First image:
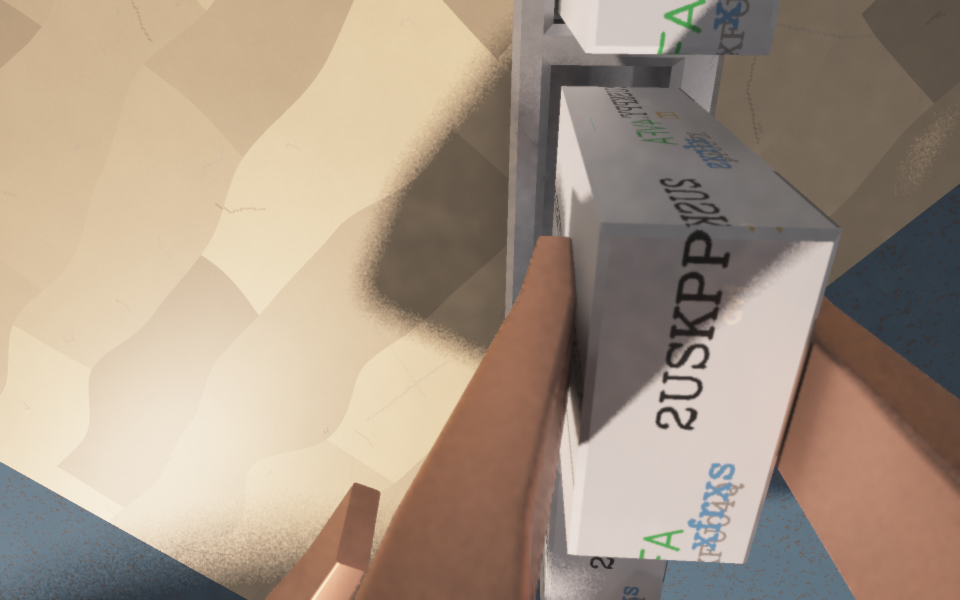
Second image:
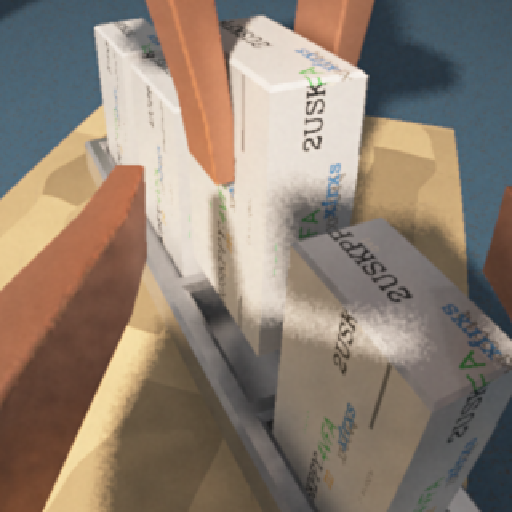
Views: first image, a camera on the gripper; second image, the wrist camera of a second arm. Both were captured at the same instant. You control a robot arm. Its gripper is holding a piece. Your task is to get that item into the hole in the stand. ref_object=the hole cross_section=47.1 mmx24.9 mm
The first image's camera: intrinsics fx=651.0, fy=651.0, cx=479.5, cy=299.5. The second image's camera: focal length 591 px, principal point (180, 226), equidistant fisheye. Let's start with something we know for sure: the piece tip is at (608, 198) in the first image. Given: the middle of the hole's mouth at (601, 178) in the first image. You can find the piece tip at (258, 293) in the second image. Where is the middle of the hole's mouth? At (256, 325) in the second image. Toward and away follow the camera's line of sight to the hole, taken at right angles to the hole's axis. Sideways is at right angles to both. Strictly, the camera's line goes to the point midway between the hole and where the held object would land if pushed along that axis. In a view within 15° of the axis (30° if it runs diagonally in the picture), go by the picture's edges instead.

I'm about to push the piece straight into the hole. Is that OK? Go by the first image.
Yes. It's lined up and straight, so guide it straight in.
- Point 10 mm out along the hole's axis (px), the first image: (607, 193)
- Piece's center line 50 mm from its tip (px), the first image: (650, 320)
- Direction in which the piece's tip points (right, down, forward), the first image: [0.06, -0.47, 0.88]
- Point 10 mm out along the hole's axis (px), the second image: (258, 300)
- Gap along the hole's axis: 12.9 mm
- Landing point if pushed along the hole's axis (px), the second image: (257, 325)
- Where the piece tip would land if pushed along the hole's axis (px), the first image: (601, 179)
